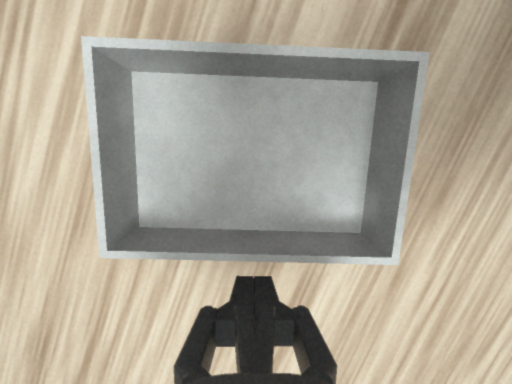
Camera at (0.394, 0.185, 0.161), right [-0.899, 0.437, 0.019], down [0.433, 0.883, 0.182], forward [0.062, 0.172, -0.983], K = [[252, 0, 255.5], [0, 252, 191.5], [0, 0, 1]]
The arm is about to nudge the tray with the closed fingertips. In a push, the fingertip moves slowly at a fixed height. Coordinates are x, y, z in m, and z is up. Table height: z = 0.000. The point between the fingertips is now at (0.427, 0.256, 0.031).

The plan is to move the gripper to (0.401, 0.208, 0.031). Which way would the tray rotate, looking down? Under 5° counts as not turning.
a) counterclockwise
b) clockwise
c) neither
c
